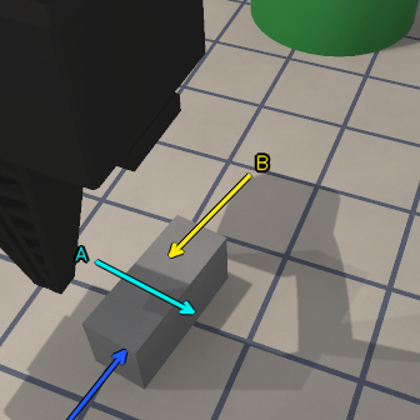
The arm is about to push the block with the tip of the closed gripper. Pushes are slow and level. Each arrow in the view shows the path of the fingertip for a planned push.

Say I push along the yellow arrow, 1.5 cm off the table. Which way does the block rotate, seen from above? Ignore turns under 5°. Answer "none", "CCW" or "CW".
CCW
